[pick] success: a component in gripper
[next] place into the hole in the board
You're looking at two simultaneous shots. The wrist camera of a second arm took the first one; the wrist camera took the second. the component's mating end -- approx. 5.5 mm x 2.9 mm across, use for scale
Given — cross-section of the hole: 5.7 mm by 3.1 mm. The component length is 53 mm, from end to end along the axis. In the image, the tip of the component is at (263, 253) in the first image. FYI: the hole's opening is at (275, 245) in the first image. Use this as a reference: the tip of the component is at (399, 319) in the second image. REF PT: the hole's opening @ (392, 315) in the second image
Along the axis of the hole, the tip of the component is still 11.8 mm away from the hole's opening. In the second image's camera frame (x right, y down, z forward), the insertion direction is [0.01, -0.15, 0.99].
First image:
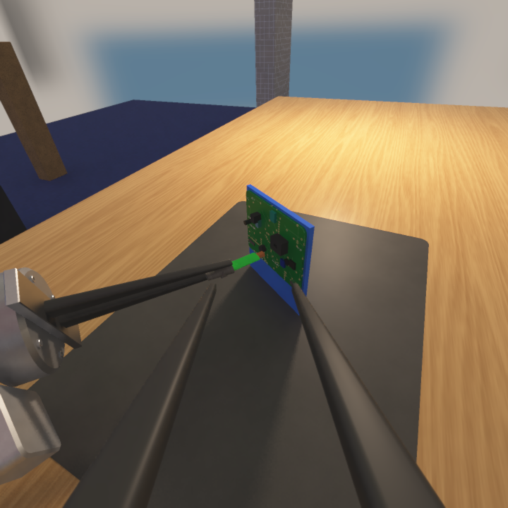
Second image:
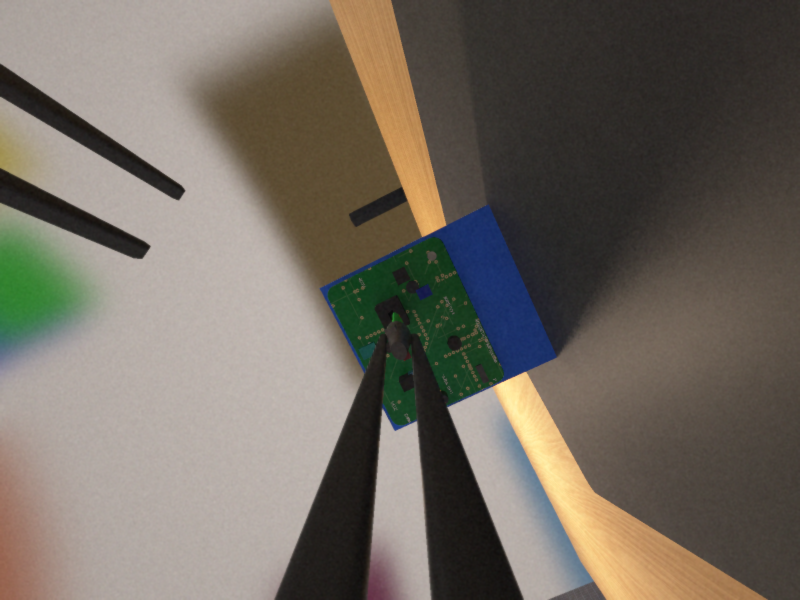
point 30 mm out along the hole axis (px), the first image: (245, 258)
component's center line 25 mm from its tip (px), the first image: (237, 264)
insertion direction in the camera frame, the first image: [0.85, -0.34, 0.41]
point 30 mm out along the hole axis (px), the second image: (390, 329)
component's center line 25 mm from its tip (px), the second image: (398, 331)
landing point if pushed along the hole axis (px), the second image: (399, 314)
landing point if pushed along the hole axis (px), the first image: (274, 248)
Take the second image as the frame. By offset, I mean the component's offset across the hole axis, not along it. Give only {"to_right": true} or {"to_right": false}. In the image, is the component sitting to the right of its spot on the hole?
{"to_right": true}
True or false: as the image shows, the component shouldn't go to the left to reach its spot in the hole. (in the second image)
False
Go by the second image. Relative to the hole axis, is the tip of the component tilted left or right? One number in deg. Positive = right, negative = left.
-1
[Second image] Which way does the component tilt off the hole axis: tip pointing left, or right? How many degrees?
1° left
